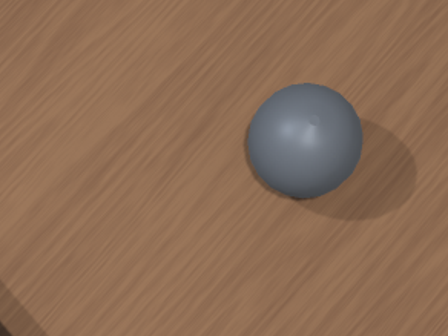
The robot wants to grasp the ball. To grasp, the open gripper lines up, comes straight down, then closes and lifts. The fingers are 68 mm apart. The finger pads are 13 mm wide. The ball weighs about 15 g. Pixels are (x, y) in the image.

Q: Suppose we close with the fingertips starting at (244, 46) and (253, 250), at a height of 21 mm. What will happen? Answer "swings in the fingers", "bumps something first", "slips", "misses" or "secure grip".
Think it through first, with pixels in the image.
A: Way in: clear.
The fingers overlap it by 11 mm from their tips.
They meet a corner or a slope.
That's too steep for friction to hold.
Answer: slips
